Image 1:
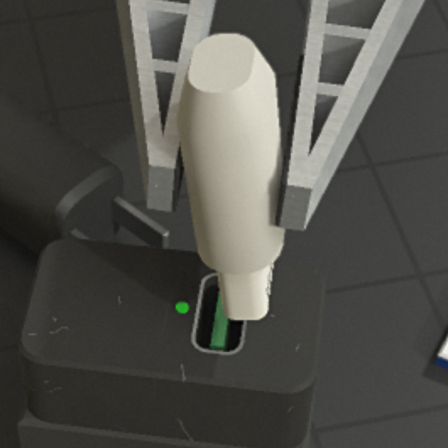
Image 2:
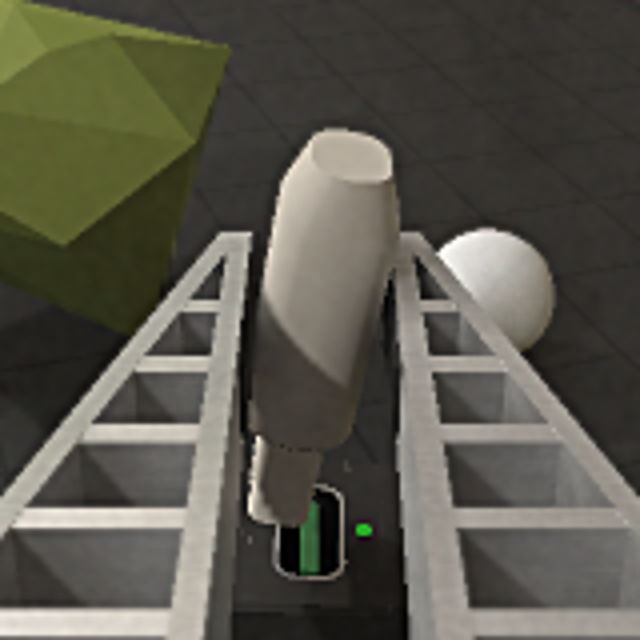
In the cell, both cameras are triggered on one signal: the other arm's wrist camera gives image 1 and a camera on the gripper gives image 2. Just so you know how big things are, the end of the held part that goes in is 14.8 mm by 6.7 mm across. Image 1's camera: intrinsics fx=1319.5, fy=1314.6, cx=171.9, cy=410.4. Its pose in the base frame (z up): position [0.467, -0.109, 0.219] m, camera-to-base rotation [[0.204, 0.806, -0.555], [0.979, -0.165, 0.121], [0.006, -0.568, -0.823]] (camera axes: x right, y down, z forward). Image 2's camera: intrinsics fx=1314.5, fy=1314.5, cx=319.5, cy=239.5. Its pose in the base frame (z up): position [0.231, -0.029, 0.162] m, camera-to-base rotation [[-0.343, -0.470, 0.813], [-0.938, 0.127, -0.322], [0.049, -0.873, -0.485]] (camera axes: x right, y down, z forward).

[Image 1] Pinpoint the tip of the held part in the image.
[249, 283]

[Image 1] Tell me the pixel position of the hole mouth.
[221, 313]

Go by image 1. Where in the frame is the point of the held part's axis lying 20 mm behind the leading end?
[237, 189]

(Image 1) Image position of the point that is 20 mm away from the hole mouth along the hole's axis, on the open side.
[227, 226]

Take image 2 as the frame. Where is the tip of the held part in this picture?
[278, 482]

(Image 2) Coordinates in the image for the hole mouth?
[309, 530]

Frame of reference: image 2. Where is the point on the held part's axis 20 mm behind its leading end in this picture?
[310, 340]

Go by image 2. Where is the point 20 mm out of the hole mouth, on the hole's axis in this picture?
[317, 392]

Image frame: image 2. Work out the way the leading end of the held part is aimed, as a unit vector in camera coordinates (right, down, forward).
[-0.19, 0.86, 0.48]

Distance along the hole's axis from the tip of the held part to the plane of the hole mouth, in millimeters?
7.3 mm

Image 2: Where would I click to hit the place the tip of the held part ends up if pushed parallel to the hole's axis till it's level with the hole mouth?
[276, 531]

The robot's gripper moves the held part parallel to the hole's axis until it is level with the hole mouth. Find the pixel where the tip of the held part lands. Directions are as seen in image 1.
[246, 313]

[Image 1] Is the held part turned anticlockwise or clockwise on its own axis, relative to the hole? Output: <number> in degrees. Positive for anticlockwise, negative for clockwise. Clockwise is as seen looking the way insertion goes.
0

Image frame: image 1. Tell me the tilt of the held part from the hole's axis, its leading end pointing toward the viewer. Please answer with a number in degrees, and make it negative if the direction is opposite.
1

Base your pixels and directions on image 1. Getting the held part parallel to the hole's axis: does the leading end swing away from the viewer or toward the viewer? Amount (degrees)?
1 degree away

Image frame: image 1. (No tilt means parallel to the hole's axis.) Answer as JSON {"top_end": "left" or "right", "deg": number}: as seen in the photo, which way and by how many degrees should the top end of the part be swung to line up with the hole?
{"top_end": "right", "deg": 8}

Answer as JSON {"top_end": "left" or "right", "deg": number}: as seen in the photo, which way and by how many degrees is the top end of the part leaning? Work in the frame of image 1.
{"top_end": "left", "deg": 8}

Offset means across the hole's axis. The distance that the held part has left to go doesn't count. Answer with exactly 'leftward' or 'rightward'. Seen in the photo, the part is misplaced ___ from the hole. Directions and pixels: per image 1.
rightward
